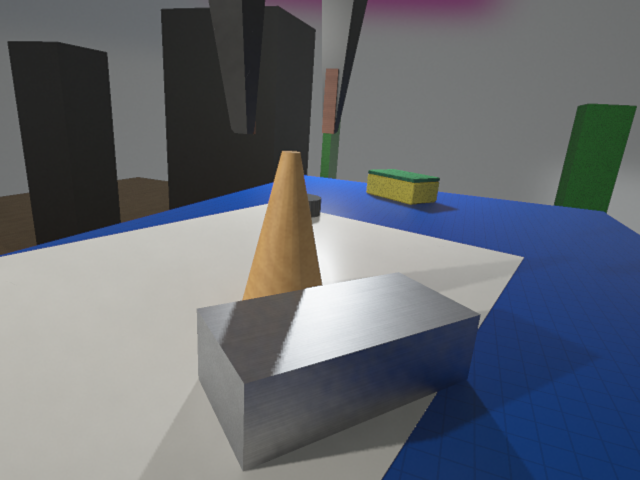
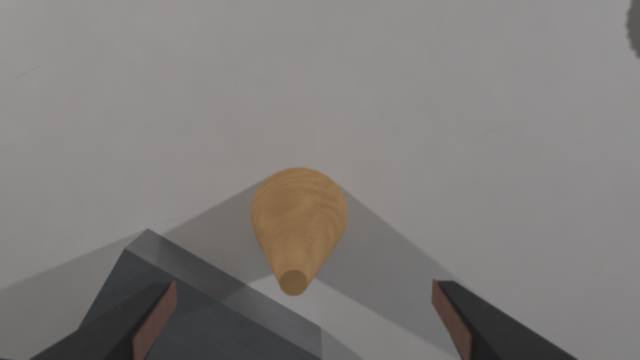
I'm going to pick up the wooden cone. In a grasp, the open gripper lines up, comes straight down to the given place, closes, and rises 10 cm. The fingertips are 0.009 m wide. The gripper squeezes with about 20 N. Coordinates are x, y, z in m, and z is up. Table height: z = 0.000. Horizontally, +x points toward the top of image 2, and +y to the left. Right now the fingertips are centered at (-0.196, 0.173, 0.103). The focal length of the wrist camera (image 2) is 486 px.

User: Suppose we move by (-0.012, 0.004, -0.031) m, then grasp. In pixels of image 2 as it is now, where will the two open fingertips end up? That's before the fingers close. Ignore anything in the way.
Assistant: (189, 287) and (402, 286)

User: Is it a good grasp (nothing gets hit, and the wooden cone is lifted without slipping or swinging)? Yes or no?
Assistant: No
